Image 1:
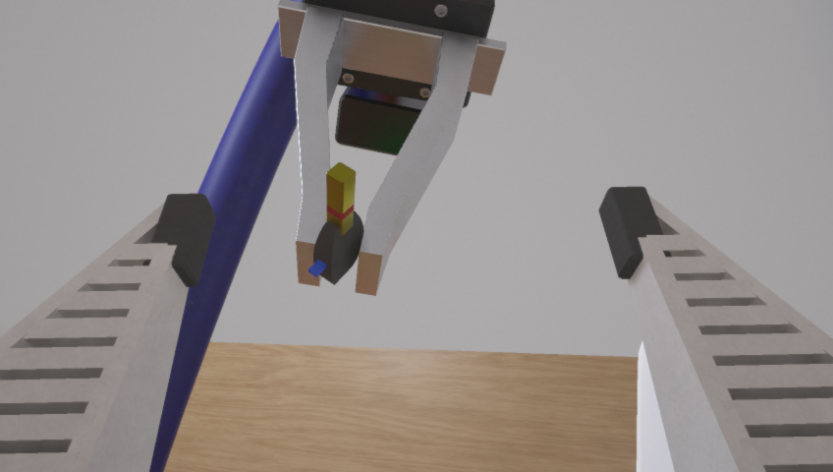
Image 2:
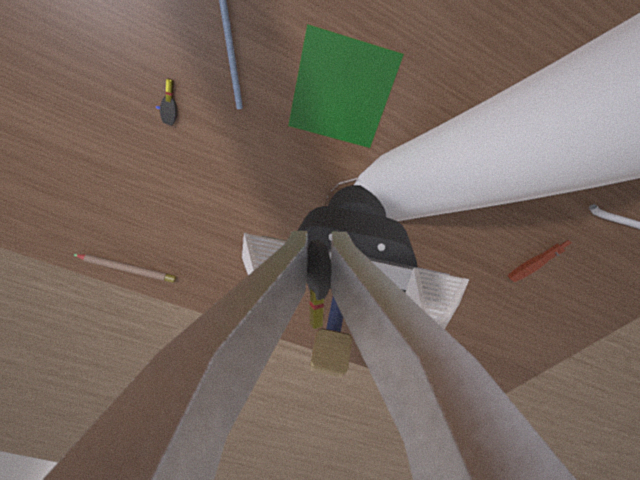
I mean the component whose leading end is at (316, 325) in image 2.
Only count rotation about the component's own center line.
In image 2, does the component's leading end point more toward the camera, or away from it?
away

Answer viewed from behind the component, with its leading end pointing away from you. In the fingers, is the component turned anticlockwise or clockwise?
anticlockwise
